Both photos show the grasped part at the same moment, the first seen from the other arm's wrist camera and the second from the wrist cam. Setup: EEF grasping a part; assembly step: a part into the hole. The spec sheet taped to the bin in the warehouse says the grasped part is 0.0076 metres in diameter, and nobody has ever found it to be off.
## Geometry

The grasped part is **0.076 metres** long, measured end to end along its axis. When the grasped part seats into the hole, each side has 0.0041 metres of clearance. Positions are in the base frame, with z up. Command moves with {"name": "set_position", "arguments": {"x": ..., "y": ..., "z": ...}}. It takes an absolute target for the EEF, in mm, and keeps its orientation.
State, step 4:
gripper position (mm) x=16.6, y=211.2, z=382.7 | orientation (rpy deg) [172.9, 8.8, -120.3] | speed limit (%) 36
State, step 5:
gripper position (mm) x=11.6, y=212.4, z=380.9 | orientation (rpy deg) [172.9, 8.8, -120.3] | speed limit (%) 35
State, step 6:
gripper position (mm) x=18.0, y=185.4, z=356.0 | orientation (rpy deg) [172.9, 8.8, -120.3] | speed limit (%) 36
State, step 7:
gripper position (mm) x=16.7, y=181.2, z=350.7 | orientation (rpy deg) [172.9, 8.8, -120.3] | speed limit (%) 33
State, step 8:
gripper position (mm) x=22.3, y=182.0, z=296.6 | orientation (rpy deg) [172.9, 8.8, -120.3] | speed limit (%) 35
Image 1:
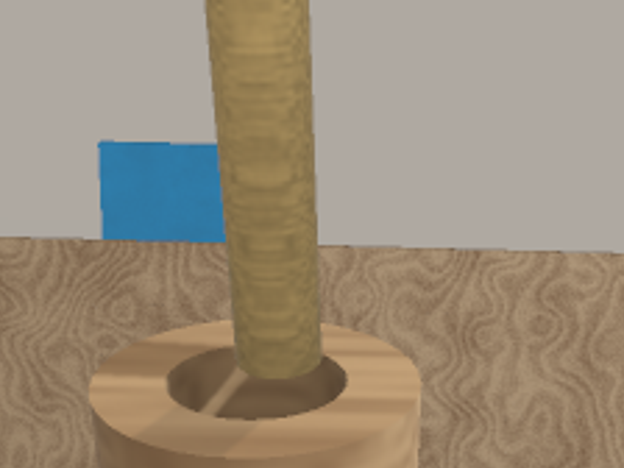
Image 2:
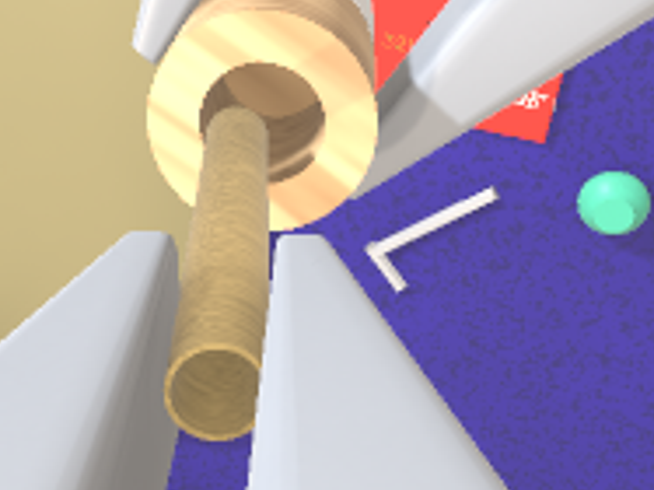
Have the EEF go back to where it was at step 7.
{"name": "set_position", "arguments": {"x": 16.7, "y": 181.2, "z": 350.7}}

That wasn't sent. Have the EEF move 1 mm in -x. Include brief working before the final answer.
Now at x=22.3, y=182.0, z=296.6
Move by x=-1.0, y=0.0, z=0.0
x: 22.3 - 1.0 = 21.3
y: 182.0 + 0.0 = 182.0
z: 296.6 + 0.0 = 296.6
Final answer: {"name": "set_position", "arguments": {"x": 21.3, "y": 182.0, "z": 296.6}}
